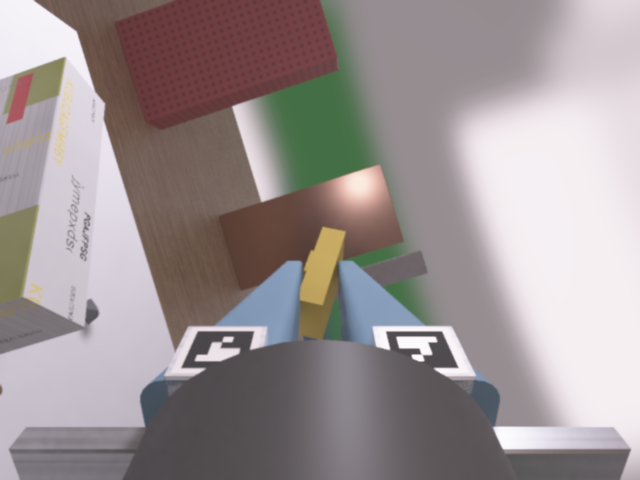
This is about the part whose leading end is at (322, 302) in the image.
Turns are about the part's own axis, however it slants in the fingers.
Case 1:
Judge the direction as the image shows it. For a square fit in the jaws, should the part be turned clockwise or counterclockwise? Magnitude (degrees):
15.0 degrees counterclockwise
